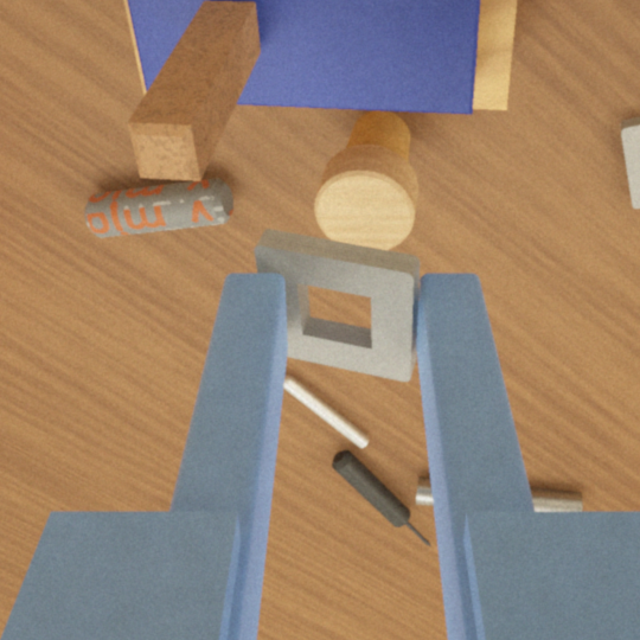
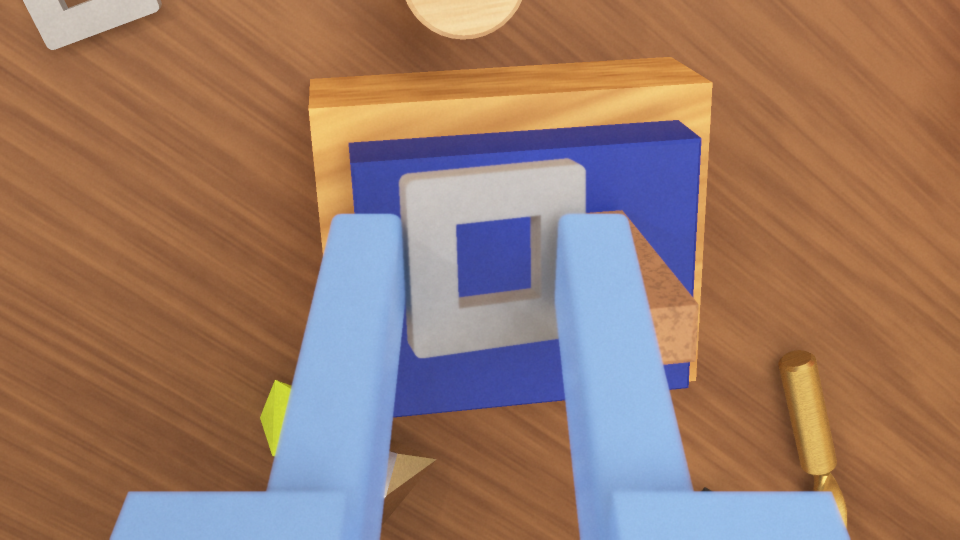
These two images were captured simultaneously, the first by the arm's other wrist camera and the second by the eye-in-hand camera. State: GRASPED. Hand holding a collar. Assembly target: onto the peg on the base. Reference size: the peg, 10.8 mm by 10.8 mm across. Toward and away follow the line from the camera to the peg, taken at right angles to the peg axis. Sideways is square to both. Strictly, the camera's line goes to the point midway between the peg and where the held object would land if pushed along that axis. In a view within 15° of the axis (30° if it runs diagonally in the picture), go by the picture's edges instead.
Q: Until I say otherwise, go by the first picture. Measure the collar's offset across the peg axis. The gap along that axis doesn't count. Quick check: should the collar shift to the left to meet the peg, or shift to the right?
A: It should shift to the left.

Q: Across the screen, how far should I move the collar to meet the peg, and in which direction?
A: 36.8 mm to the left

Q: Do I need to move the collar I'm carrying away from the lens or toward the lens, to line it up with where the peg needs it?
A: I need to move it toward the lens.

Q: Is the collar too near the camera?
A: No

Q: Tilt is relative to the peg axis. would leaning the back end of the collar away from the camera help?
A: no

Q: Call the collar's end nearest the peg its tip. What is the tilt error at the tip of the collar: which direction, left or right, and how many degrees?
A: Right, 7°

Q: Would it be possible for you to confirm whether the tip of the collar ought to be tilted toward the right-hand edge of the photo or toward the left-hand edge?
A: It ought to be tilted toward the left-hand edge.
